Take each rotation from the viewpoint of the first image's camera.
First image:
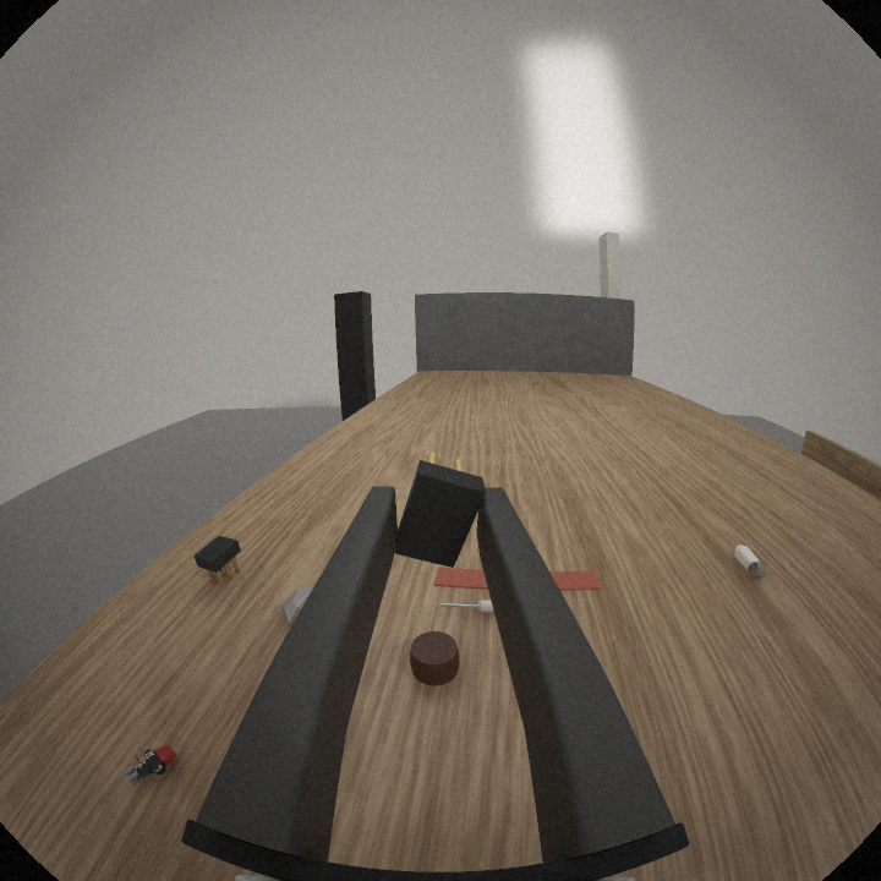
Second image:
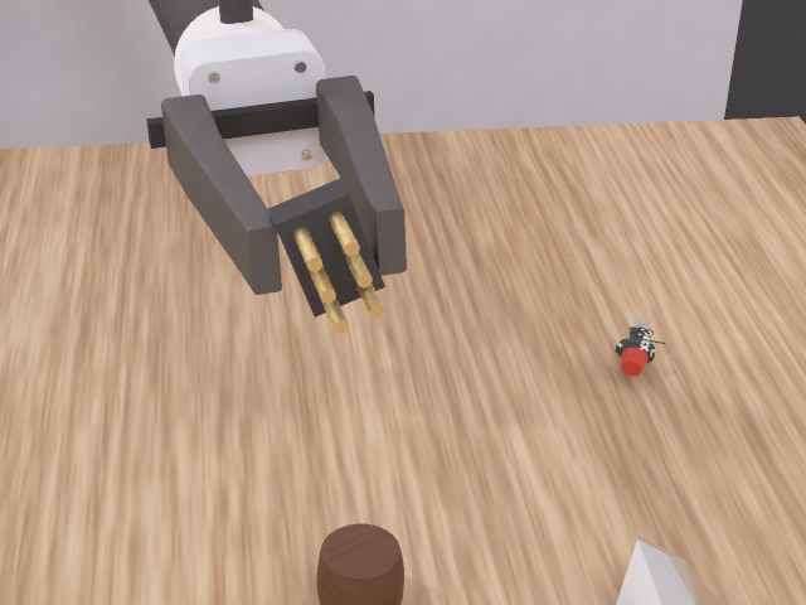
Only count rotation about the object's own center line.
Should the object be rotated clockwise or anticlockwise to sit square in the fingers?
Anticlockwise
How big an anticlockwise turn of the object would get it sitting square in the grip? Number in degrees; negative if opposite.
17
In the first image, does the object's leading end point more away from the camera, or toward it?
Away
